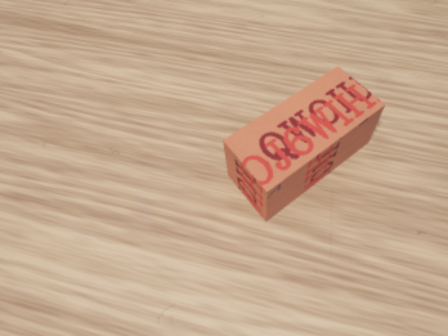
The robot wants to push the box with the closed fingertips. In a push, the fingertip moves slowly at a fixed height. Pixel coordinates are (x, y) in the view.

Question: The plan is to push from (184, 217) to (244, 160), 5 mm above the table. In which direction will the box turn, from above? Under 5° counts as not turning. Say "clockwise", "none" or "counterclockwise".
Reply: clockwise
